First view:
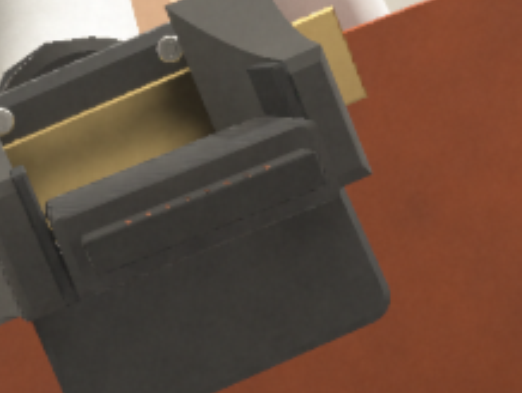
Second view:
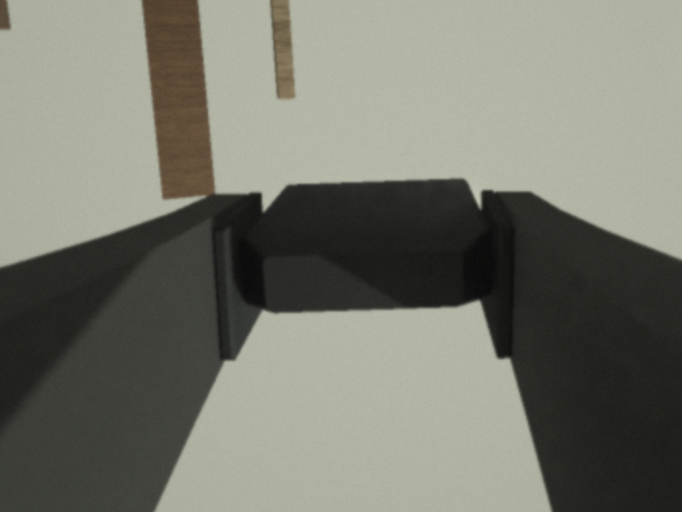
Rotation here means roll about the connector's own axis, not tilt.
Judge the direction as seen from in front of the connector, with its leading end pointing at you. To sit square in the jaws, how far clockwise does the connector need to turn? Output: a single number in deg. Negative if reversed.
-2
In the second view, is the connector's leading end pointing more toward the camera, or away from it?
away
